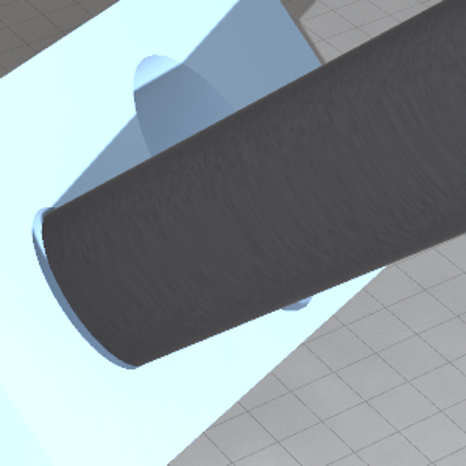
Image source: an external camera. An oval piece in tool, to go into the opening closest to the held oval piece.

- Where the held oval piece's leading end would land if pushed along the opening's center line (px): (92, 290)
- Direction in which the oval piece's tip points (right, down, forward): [-0.54, 0.37, 0.75]
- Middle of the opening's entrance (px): (90, 287)
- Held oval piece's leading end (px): (96, 288)
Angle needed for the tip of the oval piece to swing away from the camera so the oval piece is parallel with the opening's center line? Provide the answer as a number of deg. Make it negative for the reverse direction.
1
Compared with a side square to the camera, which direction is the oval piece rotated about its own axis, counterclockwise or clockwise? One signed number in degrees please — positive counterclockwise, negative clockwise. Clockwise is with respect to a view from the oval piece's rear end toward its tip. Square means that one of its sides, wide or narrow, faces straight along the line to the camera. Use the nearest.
10
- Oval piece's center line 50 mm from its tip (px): (241, 219)
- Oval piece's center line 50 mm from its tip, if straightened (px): (240, 221)
